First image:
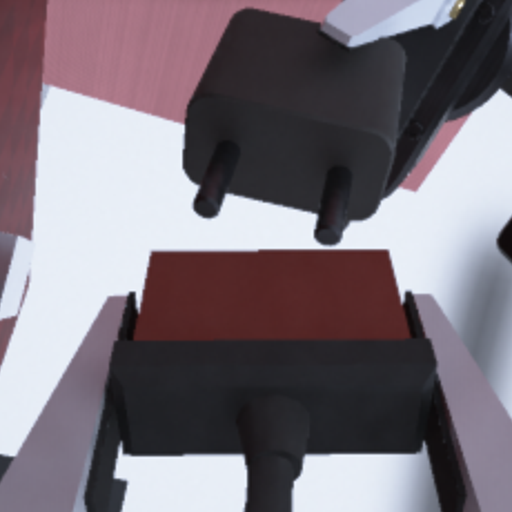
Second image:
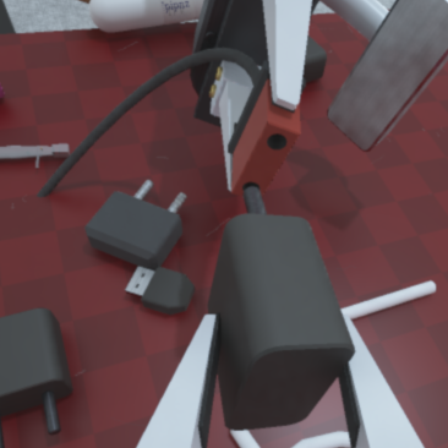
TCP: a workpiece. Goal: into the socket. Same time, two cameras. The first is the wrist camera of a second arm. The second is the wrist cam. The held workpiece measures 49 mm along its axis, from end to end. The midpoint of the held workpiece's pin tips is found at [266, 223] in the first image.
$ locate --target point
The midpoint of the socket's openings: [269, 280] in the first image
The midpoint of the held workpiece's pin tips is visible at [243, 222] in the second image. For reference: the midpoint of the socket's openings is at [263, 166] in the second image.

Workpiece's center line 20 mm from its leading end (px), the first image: [287, 150]
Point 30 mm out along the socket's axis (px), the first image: [266, 167]
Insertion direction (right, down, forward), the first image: [0.01, 0.60, -0.80]
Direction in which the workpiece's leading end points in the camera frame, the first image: [-0.18, 0.68, -0.71]
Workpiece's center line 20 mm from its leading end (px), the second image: [257, 281]
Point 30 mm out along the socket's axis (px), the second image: [262, 252]
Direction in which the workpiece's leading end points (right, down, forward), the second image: [-0.21, -0.80, 0.56]
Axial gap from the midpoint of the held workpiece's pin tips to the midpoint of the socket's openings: 22 mm
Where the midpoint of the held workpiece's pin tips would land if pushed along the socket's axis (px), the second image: [245, 161]
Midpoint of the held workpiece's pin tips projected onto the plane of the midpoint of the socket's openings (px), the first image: [268, 314]
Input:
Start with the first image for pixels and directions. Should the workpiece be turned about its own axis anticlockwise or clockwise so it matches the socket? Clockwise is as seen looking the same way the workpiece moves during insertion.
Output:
Clockwise
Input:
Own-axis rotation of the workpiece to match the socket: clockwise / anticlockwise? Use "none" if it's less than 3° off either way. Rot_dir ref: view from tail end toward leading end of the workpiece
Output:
Clockwise
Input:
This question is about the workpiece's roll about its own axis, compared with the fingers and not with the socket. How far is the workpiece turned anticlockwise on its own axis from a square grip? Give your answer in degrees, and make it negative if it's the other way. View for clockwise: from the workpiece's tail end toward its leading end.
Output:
-14.6
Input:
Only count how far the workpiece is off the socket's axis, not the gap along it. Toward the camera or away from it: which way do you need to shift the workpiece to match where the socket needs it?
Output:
Toward
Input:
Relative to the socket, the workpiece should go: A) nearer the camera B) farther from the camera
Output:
A
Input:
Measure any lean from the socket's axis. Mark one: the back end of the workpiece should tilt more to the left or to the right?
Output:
left
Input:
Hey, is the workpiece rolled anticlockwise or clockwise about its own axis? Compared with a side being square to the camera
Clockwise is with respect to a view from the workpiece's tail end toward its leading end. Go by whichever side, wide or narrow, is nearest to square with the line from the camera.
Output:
Clockwise
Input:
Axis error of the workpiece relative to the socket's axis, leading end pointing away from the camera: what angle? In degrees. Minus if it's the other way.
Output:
7.2
